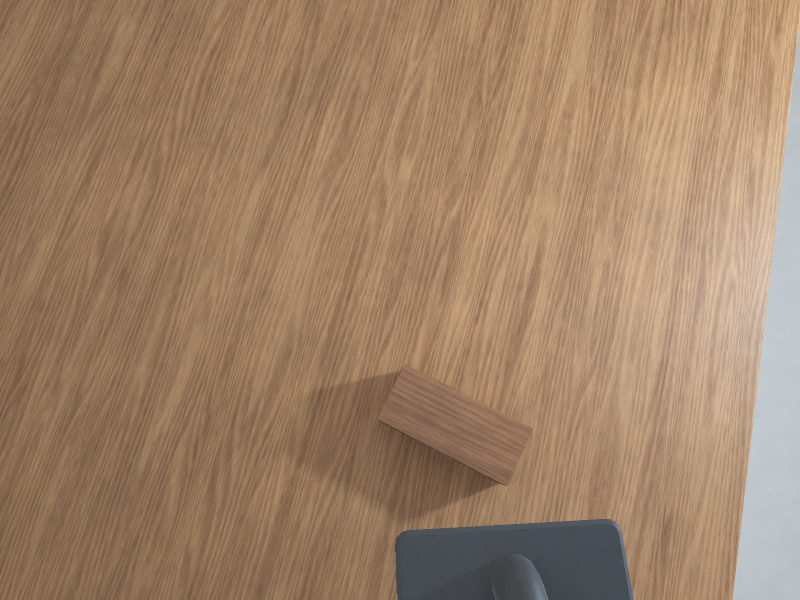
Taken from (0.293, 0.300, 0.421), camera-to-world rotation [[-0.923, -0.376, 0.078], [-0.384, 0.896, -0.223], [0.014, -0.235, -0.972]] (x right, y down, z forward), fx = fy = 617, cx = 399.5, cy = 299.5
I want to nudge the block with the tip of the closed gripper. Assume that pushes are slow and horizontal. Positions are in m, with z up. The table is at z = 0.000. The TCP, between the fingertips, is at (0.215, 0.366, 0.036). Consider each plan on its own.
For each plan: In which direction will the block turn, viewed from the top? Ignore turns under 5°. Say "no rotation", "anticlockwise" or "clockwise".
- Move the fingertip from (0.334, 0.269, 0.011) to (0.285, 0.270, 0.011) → no rotation
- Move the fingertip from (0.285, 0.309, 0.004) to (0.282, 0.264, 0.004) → clockwise
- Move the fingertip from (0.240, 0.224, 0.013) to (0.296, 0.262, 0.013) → anticlockwise
